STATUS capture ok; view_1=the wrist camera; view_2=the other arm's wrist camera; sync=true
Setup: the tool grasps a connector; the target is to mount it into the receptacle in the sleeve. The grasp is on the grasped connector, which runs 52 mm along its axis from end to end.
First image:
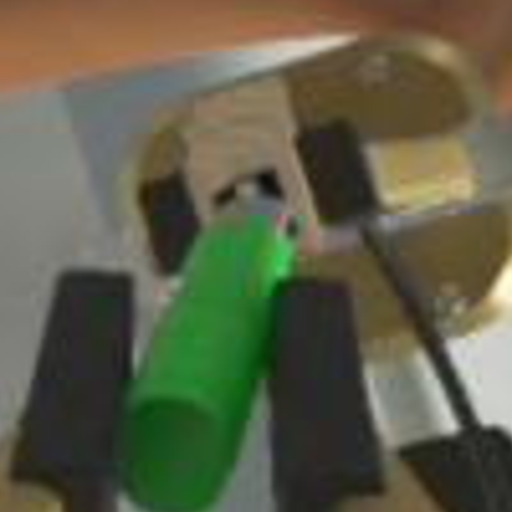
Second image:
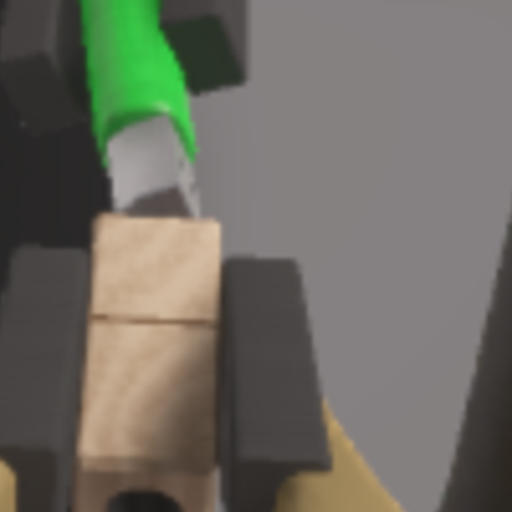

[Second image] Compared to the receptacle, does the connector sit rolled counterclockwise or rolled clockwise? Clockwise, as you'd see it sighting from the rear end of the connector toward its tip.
Clockwise
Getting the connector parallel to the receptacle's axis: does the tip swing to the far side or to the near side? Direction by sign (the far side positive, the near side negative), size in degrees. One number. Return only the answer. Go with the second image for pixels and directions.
3
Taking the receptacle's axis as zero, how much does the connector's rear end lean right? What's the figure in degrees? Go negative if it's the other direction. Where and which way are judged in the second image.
-8
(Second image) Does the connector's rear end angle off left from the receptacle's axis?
Yes
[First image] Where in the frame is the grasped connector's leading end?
[254, 230]
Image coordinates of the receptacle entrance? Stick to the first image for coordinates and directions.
[253, 210]
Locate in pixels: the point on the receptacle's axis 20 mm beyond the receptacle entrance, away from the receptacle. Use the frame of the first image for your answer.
[257, 279]
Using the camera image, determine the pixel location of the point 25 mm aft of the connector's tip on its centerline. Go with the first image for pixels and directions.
[220, 321]
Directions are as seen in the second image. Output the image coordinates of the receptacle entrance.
[156, 264]
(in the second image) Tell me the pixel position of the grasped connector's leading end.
[158, 221]
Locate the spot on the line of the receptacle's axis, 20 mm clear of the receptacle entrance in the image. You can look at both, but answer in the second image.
[163, 132]
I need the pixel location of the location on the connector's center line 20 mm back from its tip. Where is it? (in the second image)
[140, 104]
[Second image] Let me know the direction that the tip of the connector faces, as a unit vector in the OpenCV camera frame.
[0.08, 0.58, -0.81]
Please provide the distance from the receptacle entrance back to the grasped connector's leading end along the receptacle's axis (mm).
6.1 mm
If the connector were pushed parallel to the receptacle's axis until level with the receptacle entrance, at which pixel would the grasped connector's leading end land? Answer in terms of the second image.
[156, 264]
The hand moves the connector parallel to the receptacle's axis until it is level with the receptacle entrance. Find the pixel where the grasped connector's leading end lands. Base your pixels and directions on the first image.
[253, 210]
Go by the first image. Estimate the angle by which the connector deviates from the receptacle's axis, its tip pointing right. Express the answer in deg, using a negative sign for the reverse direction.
8
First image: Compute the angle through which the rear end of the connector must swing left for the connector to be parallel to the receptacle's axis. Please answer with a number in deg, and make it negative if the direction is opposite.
-8
